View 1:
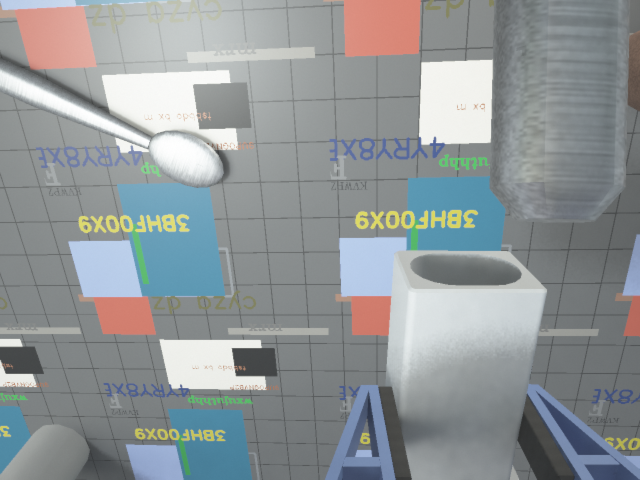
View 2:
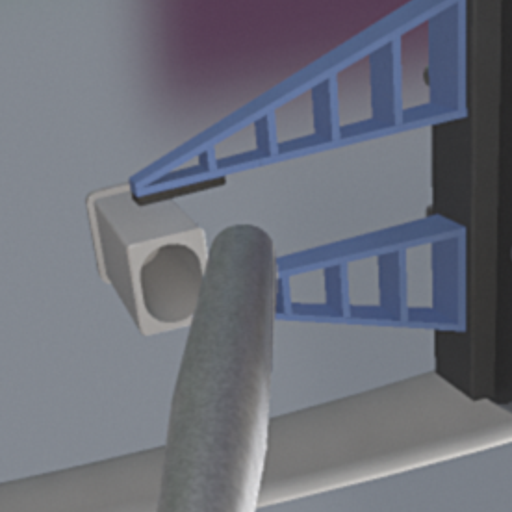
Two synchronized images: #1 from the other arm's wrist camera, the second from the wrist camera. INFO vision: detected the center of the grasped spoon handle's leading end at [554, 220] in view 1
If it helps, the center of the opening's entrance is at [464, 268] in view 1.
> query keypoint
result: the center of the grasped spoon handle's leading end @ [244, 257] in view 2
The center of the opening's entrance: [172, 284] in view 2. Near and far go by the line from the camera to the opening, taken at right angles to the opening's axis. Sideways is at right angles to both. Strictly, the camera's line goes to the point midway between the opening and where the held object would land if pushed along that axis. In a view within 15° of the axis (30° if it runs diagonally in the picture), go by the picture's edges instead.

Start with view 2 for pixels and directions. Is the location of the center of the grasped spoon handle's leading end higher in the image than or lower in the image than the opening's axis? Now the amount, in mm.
Higher, 9.2 mm
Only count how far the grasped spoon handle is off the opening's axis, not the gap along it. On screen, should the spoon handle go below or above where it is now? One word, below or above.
below
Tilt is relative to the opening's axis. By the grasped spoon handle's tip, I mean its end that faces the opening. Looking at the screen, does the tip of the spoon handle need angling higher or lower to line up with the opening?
Lower
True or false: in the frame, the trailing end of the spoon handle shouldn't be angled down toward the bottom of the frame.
True
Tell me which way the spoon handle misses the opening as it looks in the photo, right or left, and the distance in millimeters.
Right, 9.6 millimeters
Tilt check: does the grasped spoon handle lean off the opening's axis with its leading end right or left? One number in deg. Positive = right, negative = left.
+21
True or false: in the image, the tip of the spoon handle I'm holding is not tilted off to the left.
True
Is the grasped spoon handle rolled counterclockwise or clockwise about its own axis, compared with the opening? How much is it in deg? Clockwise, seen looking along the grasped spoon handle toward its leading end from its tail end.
Counterclockwise, 1 degree
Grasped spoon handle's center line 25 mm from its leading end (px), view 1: [559, 22]
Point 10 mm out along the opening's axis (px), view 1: [472, 206]
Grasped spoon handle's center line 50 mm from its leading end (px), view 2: [224, 386]
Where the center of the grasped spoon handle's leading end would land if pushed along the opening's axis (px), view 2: [225, 239]
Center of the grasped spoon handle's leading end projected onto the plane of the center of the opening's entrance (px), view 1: [538, 302]
